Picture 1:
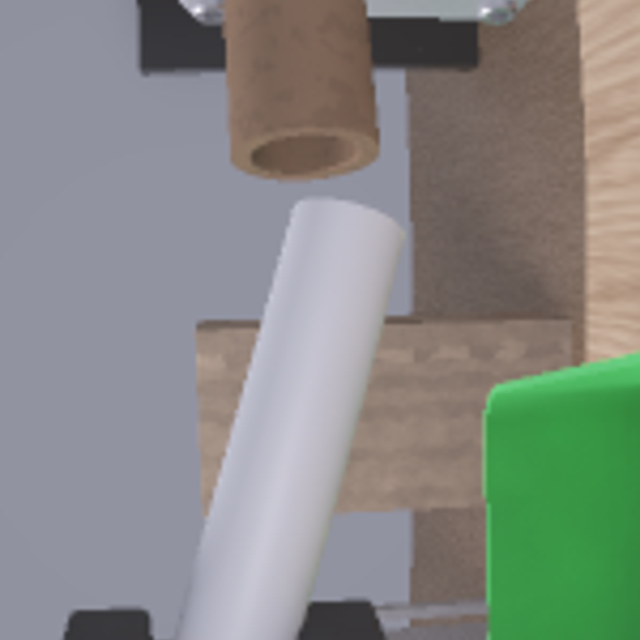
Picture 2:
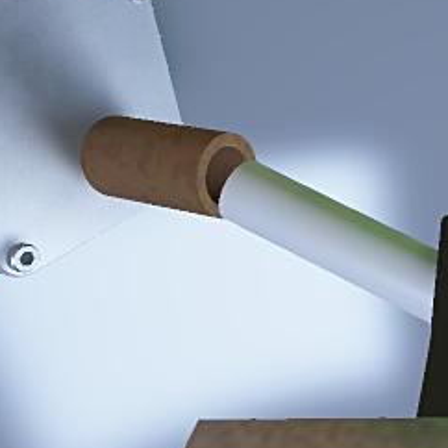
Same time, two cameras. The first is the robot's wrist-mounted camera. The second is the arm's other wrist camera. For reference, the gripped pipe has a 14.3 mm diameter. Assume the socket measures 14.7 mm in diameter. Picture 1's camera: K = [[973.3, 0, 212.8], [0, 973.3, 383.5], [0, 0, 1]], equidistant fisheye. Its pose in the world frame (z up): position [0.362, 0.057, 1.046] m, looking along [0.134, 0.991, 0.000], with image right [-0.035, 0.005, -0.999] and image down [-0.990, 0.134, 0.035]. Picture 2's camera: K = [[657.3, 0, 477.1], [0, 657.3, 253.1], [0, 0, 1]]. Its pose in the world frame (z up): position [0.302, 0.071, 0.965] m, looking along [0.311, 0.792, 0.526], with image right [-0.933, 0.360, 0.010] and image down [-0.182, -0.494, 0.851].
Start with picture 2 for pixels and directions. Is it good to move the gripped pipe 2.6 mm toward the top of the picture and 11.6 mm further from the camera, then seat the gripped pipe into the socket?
Not yet. Swing the gripped pipe's back end 15° toward the top of the picture and 9° nearer to the camera, pivoting on its tip. Then make that move, and guide it straight in.
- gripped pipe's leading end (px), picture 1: [349, 222]
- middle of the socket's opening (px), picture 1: [305, 155]
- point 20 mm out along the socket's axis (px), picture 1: [314, 294]
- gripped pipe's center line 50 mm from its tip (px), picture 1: [242, 615]
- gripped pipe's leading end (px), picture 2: [240, 190]
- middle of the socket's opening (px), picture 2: [228, 176]
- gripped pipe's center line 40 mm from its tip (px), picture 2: [400, 270]
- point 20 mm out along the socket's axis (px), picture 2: [299, 188]
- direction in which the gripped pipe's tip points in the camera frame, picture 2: [-0.89, -0.43, 0.14]
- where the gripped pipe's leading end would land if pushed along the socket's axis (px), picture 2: [192, 181]
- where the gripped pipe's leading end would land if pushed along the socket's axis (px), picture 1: [341, 124]
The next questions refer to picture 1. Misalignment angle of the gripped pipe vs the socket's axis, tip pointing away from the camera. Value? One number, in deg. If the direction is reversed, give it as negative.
3
